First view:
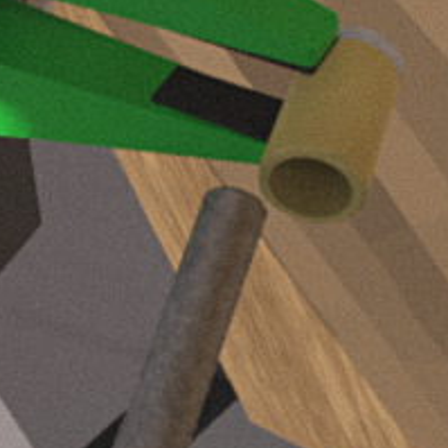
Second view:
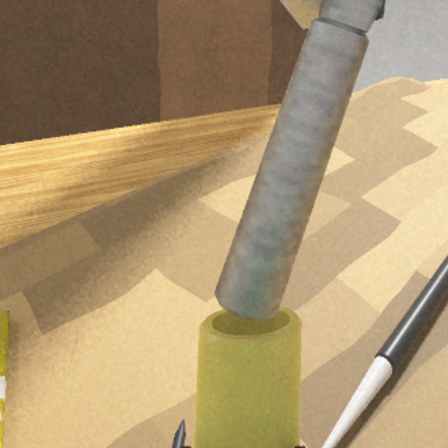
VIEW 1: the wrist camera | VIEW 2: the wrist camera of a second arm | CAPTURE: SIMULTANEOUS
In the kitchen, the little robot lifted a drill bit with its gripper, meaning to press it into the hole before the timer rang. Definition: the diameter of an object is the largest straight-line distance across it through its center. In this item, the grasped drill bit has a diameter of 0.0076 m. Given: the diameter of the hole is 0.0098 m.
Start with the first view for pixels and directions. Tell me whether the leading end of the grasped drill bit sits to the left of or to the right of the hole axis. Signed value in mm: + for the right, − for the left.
-7.3
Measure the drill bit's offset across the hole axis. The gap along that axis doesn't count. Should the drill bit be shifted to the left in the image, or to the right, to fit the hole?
It should be shifted to the right.
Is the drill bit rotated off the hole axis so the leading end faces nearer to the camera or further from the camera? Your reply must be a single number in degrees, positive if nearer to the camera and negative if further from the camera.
19
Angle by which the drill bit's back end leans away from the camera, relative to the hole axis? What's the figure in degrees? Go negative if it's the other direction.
19
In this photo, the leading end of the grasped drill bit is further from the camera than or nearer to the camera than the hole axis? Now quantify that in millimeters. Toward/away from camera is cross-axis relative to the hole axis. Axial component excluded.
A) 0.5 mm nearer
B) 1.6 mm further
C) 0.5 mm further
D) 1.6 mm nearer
B
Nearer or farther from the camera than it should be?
farther
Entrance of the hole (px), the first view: (309, 188)
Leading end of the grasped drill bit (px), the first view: (237, 198)
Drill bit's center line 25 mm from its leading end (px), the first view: (167, 398)
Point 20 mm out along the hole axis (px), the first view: (263, 320)
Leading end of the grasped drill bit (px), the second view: (243, 307)
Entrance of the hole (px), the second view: (251, 320)
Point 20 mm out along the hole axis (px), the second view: (256, 156)
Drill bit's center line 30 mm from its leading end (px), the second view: (330, 58)
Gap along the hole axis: 3.8 mm
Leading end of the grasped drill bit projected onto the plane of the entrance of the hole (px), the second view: (242, 344)
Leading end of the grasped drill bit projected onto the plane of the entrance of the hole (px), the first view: (246, 176)
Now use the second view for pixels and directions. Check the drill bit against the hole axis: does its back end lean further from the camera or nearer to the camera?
Nearer
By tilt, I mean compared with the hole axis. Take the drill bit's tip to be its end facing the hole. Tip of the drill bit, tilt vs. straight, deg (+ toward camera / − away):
-5°
